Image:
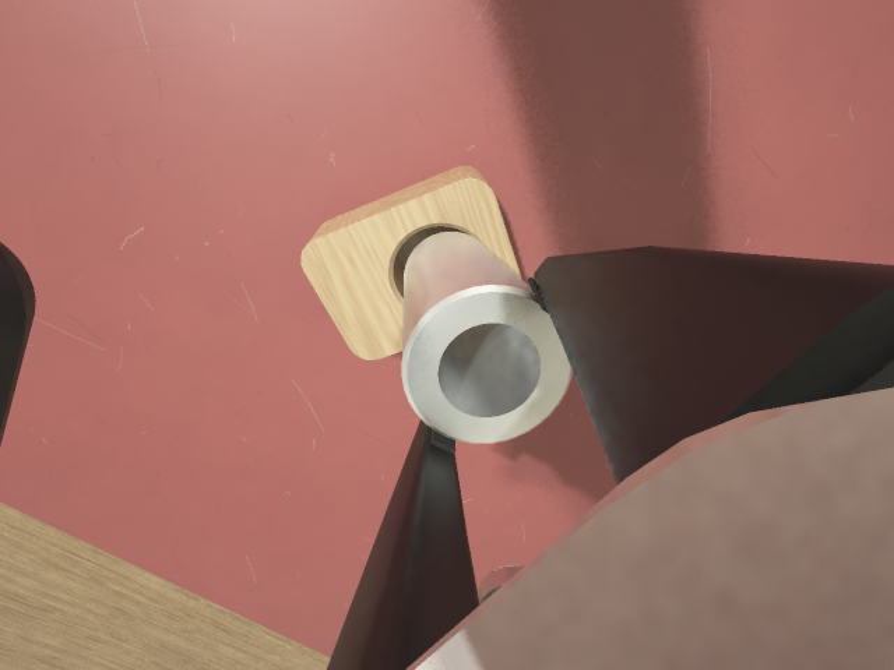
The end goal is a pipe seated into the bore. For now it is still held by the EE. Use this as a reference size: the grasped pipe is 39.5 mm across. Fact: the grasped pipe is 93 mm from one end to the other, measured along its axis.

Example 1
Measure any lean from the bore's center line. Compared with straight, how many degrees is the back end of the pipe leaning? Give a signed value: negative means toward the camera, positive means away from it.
-9°

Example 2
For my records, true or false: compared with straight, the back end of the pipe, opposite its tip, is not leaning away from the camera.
True

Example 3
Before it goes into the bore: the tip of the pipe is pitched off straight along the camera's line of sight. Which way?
Away from the lens

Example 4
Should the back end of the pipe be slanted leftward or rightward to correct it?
It should be slanted leftward.

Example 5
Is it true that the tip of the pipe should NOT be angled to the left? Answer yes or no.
yes

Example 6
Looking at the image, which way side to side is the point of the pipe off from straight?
Left

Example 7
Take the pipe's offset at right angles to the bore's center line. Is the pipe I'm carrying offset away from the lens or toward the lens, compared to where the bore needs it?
It's offset toward the lens.

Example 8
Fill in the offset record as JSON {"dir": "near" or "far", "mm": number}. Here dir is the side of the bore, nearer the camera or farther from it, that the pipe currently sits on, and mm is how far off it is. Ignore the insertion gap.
{"dir": "near", "mm": 2.4}

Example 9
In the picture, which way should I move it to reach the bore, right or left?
left
